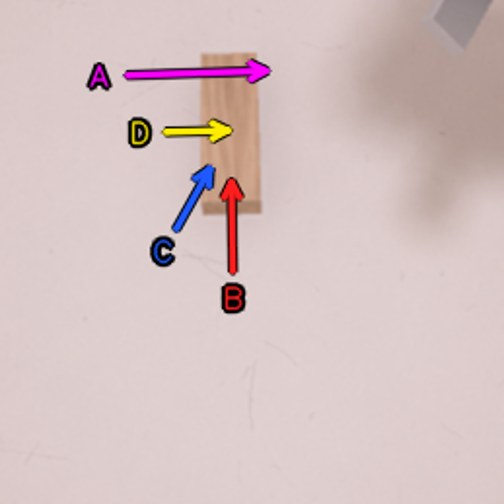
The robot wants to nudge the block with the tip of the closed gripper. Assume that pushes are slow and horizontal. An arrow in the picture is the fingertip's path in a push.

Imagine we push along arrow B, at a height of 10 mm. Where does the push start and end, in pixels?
From (232, 271) to (231, 181)

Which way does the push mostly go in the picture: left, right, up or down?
up

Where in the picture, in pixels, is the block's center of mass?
(230, 132)

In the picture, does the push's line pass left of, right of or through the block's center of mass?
Through it

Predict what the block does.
It slides along with almost no turn.
